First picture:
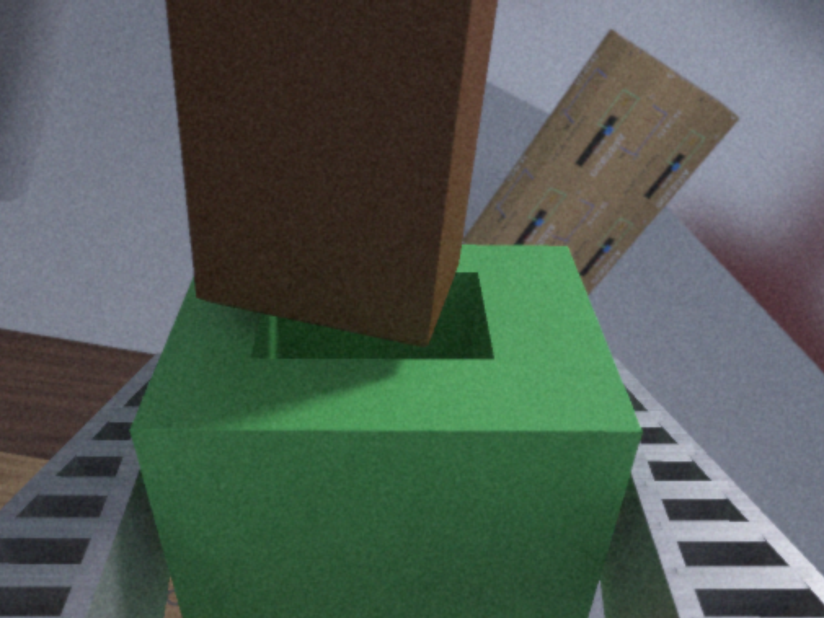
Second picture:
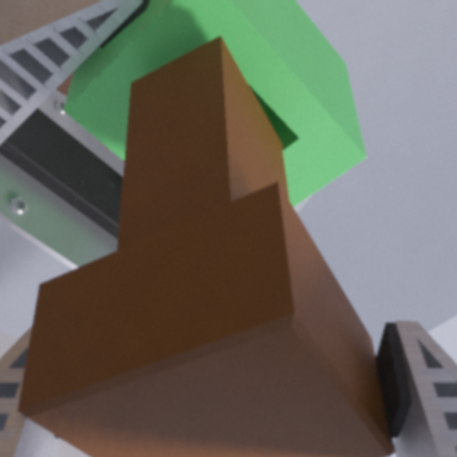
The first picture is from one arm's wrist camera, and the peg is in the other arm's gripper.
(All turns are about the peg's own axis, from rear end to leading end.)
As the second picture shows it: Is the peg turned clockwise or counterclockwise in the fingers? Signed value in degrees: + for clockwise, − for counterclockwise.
-28

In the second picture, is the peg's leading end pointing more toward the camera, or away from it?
away
